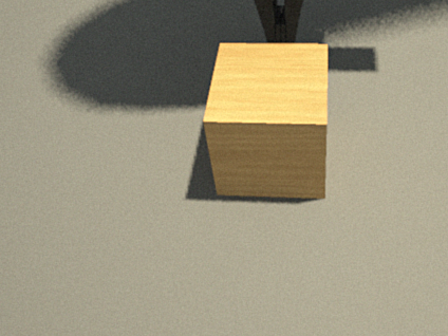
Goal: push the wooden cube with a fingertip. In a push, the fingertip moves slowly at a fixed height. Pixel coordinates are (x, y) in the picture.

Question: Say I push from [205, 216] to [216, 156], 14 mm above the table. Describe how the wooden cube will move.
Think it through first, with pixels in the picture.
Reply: In the picture, it goes mostly up.
The center of mass is at [272, 120]. Projected to the push's height, it's at [272, 130].
The push's line passes left of the center of mass.
Pushing up, left of the center of mass, turns it clockwise.
Answer: It slides, and turns clockwise by about 20° (seen from above).
